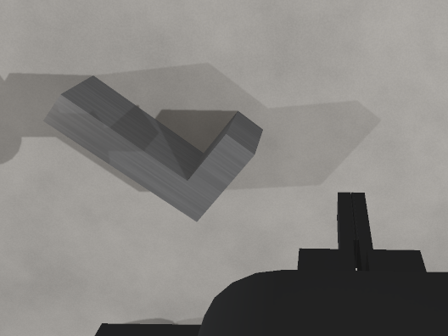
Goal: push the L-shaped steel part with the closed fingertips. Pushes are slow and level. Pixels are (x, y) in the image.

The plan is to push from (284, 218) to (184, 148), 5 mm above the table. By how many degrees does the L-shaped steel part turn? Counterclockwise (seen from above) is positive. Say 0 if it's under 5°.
0
